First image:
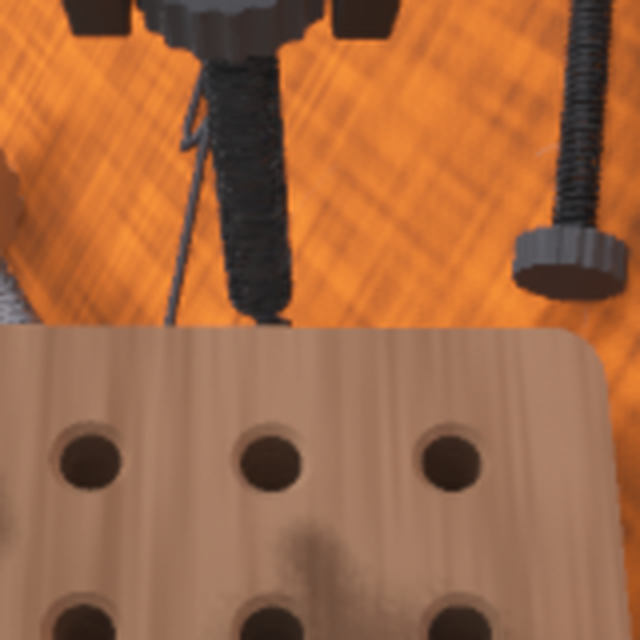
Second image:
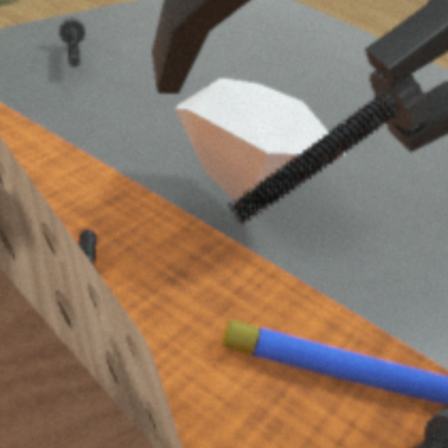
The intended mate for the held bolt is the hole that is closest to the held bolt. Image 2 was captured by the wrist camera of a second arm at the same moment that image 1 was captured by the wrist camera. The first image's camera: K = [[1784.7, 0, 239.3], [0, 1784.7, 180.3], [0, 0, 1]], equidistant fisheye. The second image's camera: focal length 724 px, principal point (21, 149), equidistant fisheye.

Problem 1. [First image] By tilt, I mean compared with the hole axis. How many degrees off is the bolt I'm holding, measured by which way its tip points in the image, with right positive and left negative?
4°
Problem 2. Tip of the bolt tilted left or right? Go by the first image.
Right
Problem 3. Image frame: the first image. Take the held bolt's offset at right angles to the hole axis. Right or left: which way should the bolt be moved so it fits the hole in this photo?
right
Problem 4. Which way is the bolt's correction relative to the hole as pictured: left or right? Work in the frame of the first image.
Right
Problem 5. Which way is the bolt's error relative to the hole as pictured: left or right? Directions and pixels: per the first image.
Left
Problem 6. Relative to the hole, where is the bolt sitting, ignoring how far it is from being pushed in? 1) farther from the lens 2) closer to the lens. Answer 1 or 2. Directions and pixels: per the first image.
1
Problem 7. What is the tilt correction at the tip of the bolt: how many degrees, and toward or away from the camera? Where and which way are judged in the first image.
5° away from the camera
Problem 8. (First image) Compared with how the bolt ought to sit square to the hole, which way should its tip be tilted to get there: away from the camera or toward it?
Away from the camera
